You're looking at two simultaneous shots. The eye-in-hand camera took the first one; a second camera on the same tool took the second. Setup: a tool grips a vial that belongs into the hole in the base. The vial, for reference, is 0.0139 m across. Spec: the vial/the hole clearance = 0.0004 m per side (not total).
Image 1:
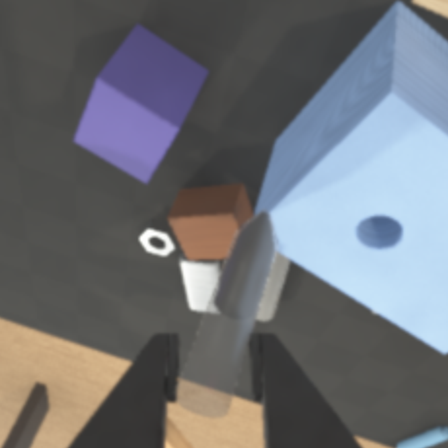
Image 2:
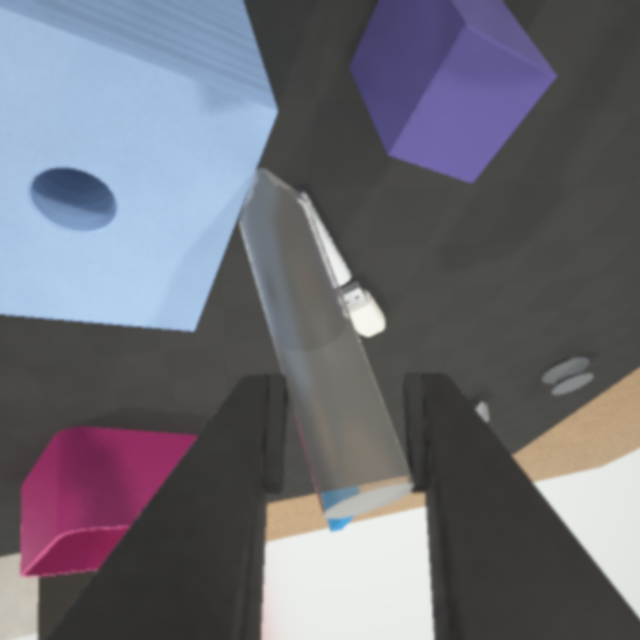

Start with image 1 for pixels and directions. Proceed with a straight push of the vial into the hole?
Not yet. Tilt the vial's back end 2° right, pivoting on its leading end. Shift the vial 36.3 mm right and 2.4 mm away from the camera. Then guide it straight in.
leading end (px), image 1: (265, 213)
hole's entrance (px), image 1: (379, 233)
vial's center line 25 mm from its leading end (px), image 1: (246, 269)
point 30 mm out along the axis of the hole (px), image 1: (373, 307)
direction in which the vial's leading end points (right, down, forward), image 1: [0.27, -0.75, 0.60]
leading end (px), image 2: (261, 176)
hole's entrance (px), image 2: (75, 203)
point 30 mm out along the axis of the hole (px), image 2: (79, 328)
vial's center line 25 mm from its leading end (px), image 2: (292, 269)
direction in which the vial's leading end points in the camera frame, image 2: [-0.29, -0.87, 0.39]
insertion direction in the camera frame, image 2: [-0.25, -0.88, 0.39]
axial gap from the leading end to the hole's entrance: 1.2 mm
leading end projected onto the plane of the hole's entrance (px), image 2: (260, 172)
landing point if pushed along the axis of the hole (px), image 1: (266, 211)
